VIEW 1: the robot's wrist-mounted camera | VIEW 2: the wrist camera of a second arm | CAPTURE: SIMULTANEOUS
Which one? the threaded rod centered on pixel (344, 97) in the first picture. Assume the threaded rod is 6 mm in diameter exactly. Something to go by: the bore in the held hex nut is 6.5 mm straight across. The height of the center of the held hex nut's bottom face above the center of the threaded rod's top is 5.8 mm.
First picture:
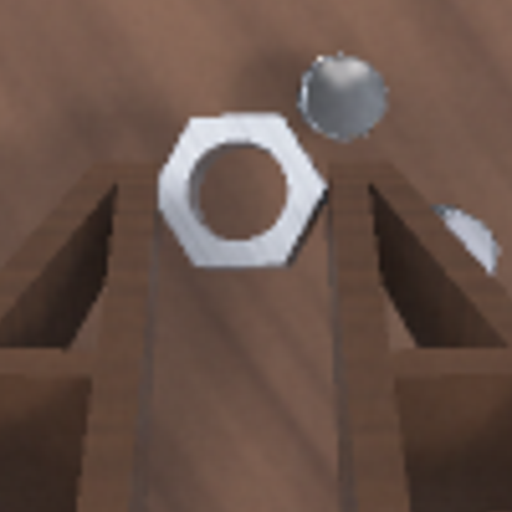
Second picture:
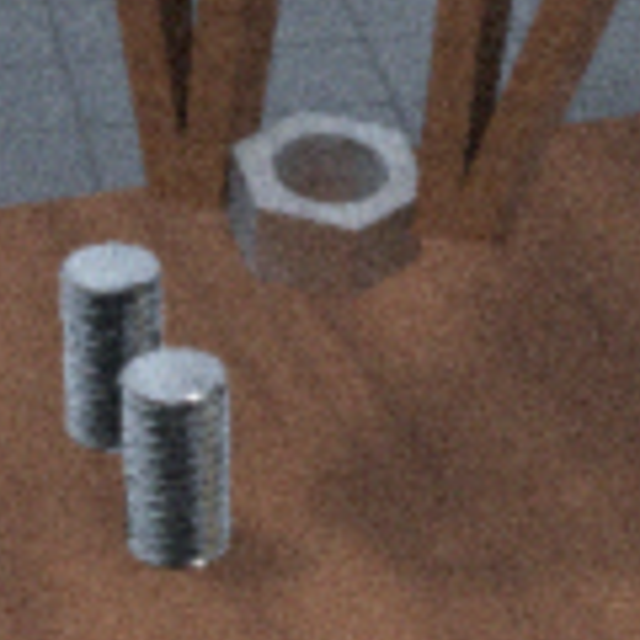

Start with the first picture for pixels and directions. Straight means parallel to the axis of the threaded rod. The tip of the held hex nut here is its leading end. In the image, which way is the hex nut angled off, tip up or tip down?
Tip down
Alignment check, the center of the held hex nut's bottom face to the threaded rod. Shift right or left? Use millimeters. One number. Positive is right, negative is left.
6.6
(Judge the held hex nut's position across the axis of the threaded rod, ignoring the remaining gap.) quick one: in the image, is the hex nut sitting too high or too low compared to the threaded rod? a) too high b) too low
b
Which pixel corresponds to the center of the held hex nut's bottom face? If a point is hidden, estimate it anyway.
[247, 197]
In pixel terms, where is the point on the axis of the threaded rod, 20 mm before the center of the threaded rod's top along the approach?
[360, 100]
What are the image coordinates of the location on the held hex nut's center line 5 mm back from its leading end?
[237, 190]
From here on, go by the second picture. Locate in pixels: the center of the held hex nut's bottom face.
[322, 242]
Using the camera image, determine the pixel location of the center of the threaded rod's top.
[174, 372]
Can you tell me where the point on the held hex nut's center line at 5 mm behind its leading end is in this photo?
[330, 169]
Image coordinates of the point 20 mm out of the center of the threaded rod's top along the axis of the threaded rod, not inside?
[166, 40]
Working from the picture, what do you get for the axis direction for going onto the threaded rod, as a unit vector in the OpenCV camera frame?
[0.00, 0.88, 0.48]
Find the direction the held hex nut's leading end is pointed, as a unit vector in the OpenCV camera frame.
[-0.09, 0.78, 0.62]
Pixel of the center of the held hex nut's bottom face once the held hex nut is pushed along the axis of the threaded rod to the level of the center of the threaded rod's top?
[322, 333]
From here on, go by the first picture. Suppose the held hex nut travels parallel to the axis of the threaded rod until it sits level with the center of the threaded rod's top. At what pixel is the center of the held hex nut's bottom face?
[247, 192]
